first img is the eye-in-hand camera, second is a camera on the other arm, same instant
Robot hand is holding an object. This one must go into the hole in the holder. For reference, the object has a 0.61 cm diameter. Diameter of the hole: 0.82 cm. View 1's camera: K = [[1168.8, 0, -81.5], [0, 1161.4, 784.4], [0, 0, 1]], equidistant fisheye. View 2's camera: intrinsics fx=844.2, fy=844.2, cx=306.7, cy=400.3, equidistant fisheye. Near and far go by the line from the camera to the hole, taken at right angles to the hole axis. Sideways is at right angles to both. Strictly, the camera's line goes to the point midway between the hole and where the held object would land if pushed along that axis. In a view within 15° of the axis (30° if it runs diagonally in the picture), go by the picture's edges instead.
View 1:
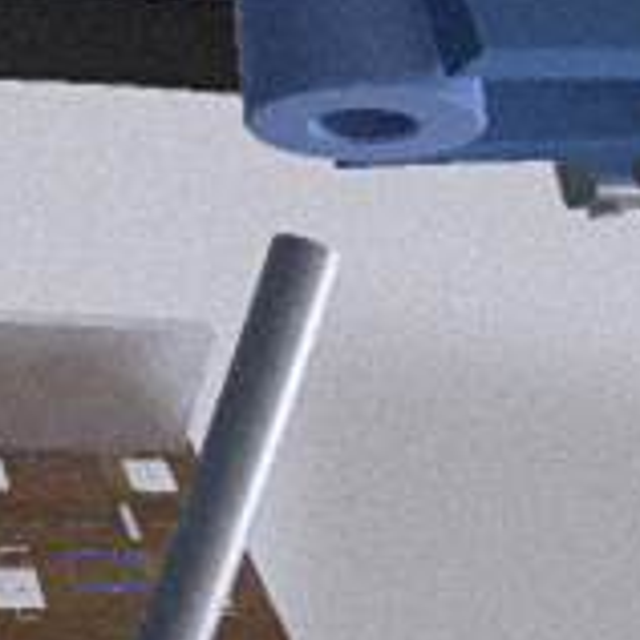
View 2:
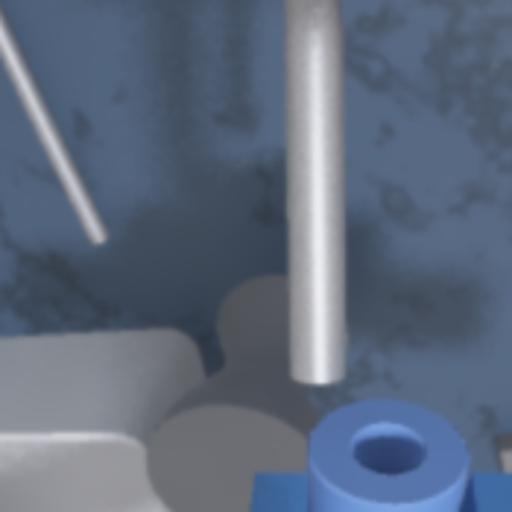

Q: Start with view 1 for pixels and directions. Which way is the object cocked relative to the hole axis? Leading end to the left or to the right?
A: Right
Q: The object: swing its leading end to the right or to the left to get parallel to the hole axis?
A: Left
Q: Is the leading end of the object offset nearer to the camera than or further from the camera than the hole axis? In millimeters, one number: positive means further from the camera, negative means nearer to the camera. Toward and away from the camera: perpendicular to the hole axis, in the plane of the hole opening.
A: 7.0
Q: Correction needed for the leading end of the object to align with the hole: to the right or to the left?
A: Right
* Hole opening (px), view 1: (364, 127)
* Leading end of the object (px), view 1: (307, 249)
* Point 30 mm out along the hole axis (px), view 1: (378, 504)
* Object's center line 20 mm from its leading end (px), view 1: (233, 469)
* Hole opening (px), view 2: (388, 448)
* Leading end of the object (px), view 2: (318, 375)
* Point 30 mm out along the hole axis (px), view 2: (412, 211)
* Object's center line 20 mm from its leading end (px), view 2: (315, 194)
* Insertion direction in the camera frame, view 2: [-0.02, 0.78, 0.62]
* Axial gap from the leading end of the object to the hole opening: 8.5 mm
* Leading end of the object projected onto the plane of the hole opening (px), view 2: (316, 433)
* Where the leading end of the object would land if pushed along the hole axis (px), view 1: (301, 154)
